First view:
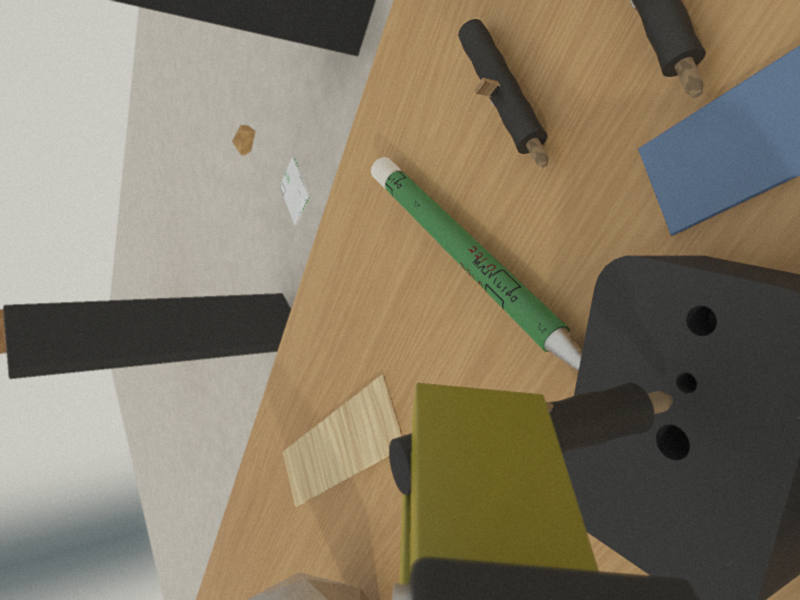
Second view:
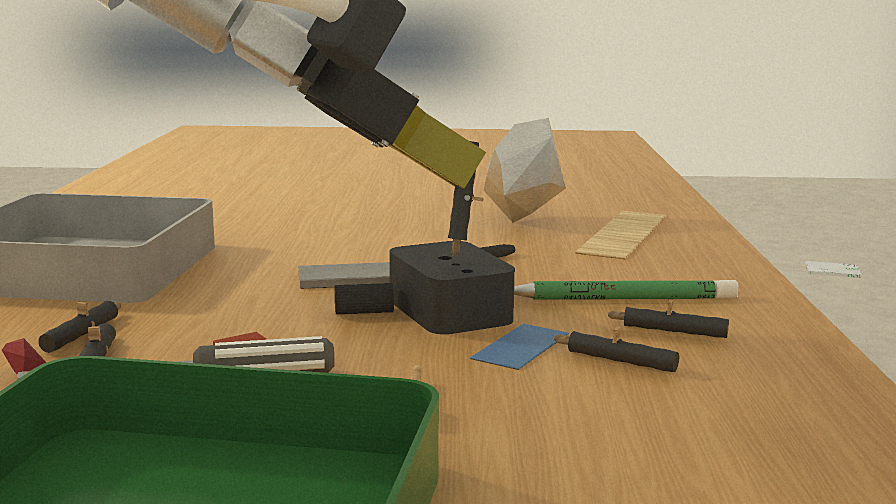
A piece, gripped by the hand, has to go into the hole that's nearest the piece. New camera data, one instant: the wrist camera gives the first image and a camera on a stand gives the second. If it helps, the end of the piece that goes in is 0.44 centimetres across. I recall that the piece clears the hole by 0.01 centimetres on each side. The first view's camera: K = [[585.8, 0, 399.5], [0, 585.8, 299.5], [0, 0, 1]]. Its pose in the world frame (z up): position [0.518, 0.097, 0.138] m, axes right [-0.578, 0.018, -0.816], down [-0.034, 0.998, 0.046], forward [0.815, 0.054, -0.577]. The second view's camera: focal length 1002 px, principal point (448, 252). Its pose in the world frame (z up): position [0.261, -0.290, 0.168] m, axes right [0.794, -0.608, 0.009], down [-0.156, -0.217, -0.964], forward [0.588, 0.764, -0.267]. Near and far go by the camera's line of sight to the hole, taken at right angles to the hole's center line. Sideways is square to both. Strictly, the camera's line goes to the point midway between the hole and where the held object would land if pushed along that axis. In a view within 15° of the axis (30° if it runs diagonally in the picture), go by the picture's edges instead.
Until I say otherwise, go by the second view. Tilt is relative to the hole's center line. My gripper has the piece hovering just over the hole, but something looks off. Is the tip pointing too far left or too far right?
Too far left.

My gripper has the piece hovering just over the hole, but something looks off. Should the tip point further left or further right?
Further right.

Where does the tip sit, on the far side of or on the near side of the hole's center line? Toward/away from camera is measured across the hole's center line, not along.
Far side

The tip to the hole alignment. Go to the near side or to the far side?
Near side

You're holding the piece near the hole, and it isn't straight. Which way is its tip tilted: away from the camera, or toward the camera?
toward

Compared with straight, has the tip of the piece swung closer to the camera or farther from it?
closer
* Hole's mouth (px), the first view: (686, 383)
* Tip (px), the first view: (668, 399)
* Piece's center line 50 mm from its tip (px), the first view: (464, 450)
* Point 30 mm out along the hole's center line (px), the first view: (600, 403)
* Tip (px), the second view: (454, 256)
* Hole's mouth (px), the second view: (455, 264)
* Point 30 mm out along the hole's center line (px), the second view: (456, 210)
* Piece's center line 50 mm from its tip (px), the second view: (467, 165)
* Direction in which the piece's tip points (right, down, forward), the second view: [-0.13, 0.99, 0.06]
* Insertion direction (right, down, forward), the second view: [-0.01, 0.96, 0.27]
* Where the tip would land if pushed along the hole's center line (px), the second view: (454, 262)
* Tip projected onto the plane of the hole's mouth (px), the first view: (677, 396)

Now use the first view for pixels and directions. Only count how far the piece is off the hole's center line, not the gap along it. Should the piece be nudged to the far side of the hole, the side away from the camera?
No

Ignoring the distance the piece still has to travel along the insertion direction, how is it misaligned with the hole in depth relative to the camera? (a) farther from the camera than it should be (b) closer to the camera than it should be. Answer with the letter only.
a
